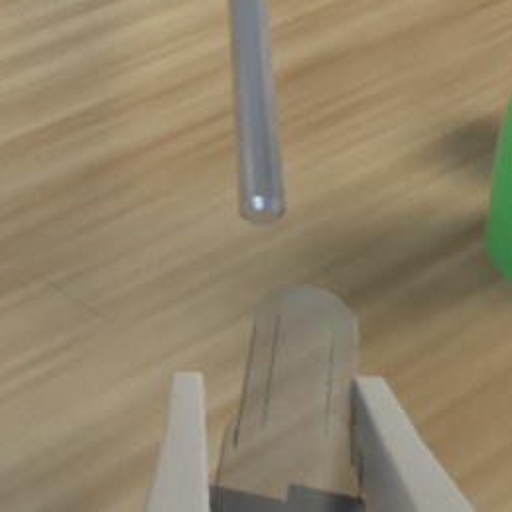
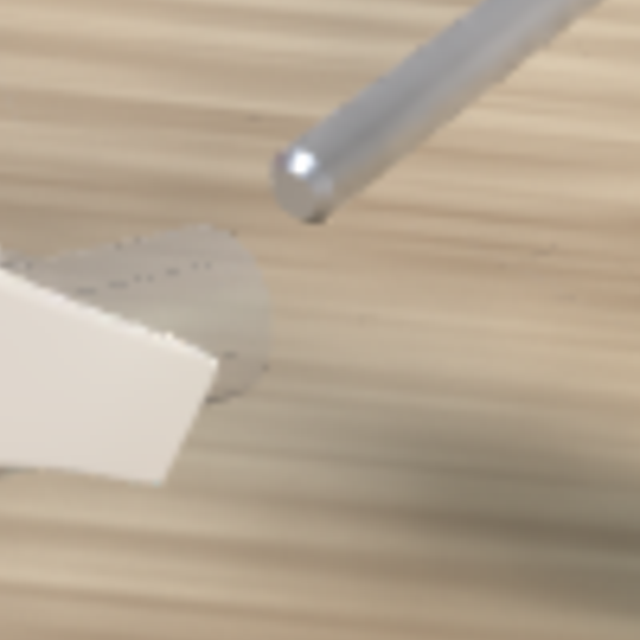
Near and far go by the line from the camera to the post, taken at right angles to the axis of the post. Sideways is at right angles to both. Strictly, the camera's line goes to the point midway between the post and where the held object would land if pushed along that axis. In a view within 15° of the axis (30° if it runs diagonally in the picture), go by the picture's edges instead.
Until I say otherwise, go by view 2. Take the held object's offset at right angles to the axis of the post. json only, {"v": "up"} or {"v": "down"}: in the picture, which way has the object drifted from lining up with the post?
{"v": "down"}
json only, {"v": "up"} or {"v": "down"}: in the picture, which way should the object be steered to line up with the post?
{"v": "up"}
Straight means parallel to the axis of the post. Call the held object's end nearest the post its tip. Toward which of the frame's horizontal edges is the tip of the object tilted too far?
Toward the bottom edge
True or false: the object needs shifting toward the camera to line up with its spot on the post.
False
